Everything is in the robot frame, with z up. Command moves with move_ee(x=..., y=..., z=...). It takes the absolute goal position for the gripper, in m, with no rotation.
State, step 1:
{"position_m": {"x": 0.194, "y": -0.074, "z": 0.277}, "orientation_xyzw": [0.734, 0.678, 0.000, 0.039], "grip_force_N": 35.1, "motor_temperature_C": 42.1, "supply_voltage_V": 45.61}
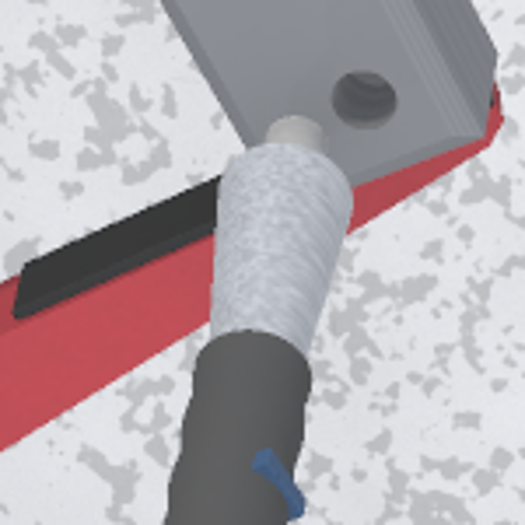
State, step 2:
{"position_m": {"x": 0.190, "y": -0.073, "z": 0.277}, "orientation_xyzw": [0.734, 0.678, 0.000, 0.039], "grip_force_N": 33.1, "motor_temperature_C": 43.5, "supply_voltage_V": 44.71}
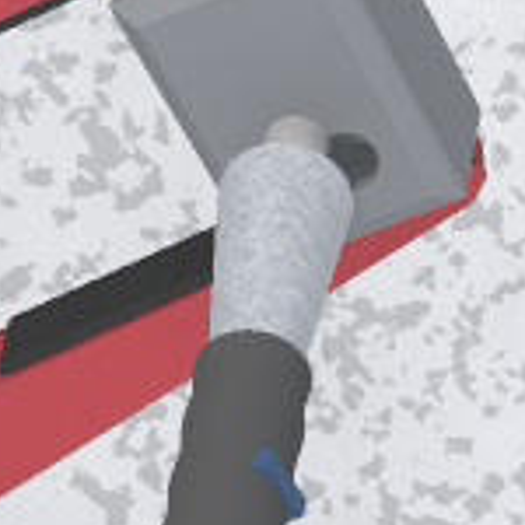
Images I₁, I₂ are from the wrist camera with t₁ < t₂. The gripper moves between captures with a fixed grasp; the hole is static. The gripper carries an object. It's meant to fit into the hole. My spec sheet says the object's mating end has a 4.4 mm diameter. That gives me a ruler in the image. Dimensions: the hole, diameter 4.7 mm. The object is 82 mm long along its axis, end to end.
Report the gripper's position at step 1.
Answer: {"x": 0.194, "y": -0.074, "z": 0.277}

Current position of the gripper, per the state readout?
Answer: {"x": 0.190, "y": -0.073, "z": 0.277}
